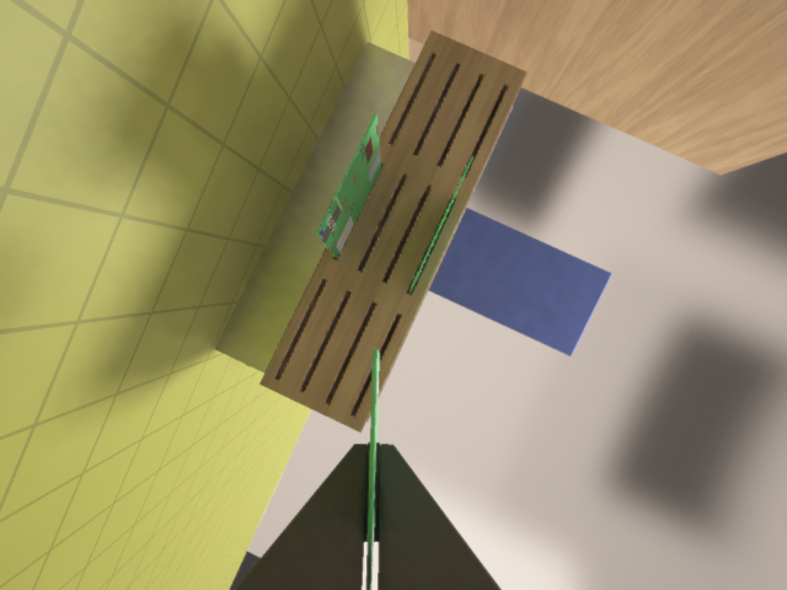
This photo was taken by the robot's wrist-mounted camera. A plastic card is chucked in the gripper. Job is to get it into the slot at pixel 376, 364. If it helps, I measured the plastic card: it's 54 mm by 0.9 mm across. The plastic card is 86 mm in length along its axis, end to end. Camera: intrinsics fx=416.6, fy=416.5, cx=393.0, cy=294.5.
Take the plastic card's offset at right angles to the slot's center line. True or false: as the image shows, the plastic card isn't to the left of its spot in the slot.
True

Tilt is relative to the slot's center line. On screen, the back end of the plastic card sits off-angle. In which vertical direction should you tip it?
Down

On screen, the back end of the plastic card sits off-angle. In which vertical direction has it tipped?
Up

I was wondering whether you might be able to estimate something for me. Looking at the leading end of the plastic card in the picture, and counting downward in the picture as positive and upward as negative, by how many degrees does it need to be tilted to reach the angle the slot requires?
-4°

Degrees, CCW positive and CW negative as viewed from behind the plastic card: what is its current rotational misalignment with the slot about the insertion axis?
24°

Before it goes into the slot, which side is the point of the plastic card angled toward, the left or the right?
It's angled toward the left.

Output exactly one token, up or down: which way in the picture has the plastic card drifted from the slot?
down

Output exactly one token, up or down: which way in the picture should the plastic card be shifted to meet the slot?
up
